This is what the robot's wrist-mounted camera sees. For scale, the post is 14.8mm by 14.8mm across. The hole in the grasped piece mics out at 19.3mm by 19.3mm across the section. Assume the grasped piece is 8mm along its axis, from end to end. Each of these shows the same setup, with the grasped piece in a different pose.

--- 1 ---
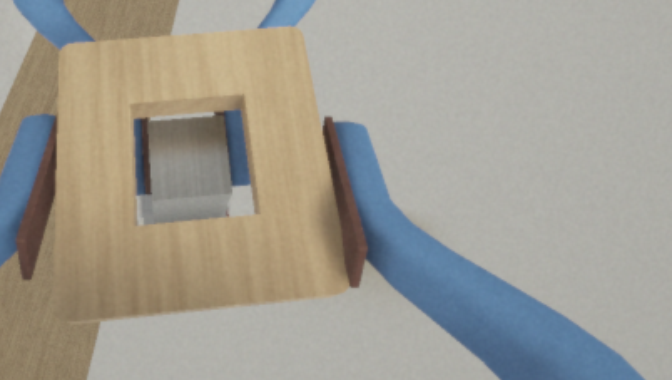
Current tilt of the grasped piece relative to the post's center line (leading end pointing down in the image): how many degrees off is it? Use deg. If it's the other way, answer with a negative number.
+1

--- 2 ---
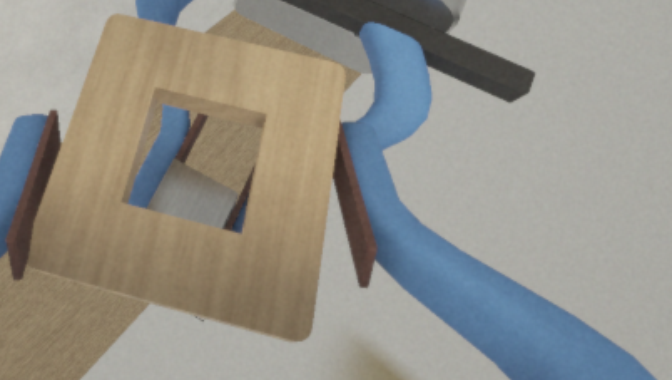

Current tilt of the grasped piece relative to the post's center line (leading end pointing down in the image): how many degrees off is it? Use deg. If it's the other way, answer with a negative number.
-2
